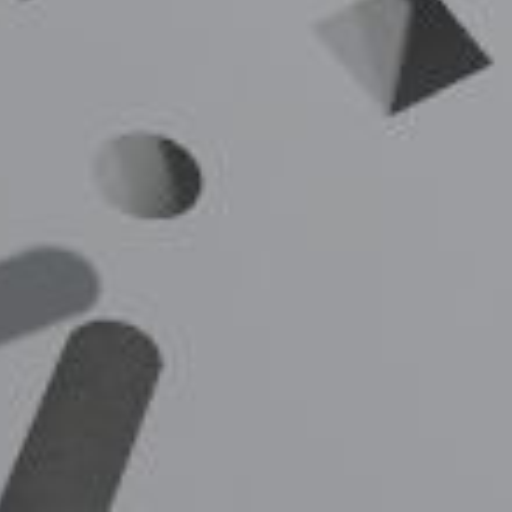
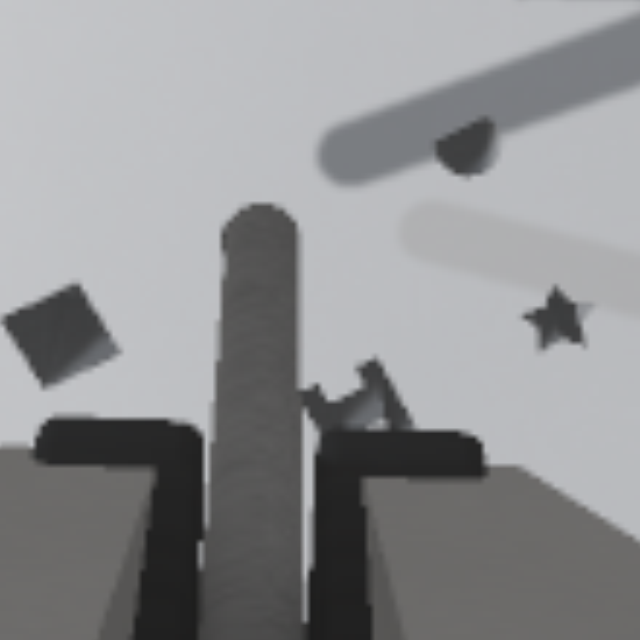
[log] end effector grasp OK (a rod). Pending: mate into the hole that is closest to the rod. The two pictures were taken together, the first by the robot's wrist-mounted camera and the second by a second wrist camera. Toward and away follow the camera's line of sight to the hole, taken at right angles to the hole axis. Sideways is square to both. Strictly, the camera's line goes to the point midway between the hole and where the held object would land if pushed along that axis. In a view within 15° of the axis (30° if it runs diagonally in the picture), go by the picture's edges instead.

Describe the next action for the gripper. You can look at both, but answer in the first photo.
Shift the rod 1 mm left and 3 mm closer to the camera. Then slide it straight in.
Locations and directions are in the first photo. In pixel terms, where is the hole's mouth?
(147, 176)
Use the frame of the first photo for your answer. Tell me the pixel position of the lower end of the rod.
(113, 357)
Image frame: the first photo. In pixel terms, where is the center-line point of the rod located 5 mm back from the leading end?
(74, 454)
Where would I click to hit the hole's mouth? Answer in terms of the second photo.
(260, 242)
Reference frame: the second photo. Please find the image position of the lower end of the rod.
(262, 236)
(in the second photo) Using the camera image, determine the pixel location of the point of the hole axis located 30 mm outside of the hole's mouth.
(246, 525)
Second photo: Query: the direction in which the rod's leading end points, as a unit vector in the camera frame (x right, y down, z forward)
[0.00, -0.36, 0.93]
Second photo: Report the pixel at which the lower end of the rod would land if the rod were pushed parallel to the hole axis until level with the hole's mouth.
(264, 188)
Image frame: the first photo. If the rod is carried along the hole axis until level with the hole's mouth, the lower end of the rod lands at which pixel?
(157, 239)
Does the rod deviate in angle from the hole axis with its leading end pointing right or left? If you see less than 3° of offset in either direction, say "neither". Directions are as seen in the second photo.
neither
